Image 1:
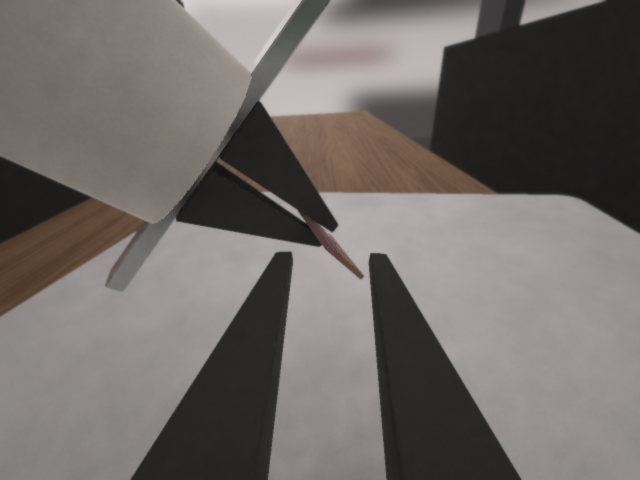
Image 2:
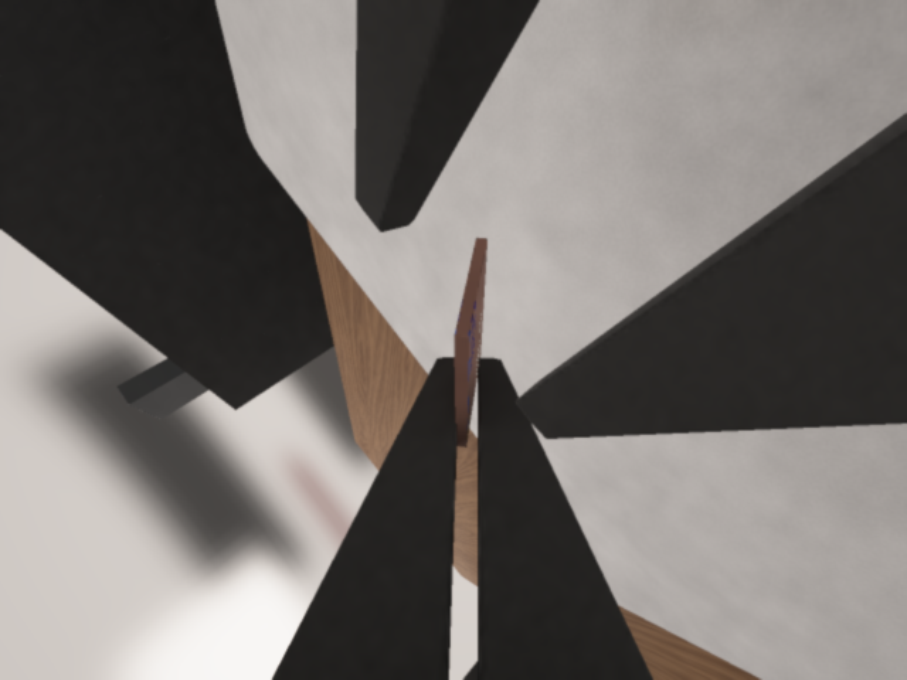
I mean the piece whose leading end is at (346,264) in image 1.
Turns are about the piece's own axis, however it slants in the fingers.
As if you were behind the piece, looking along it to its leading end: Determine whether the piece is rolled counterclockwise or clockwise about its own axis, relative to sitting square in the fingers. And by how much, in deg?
7 deg counterclockwise

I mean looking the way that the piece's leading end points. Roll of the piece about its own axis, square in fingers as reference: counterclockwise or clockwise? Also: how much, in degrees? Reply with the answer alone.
7 deg counterclockwise

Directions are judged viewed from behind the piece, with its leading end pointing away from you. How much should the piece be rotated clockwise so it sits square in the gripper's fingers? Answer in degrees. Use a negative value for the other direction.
7
